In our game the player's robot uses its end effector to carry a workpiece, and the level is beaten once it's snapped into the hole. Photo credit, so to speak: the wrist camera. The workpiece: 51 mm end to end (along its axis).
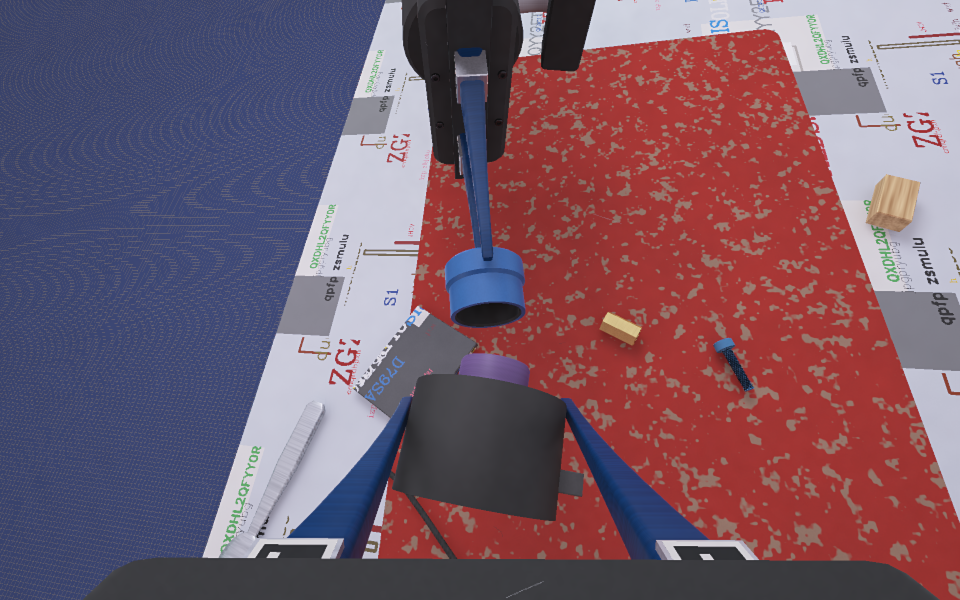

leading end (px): (495, 363)
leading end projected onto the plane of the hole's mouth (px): (489, 300)
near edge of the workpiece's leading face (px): (495, 354)
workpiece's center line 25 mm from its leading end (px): (485, 428)
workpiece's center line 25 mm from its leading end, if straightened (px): (502, 429)
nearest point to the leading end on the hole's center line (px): (493, 374)
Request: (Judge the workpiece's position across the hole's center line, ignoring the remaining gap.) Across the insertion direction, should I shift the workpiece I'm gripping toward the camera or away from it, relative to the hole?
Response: I should shift it away from the camera.
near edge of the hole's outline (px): (487, 304)
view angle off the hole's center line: 70°
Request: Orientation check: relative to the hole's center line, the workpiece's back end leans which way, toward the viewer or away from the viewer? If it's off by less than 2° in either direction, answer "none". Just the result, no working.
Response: none
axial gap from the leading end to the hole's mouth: 27 mm
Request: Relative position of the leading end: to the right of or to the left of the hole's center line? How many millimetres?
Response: right, 1 mm
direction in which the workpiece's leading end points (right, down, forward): [0.17, -0.91, 0.38]
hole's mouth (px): (488, 315)
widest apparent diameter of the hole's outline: 63 px
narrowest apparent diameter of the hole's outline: 21 px
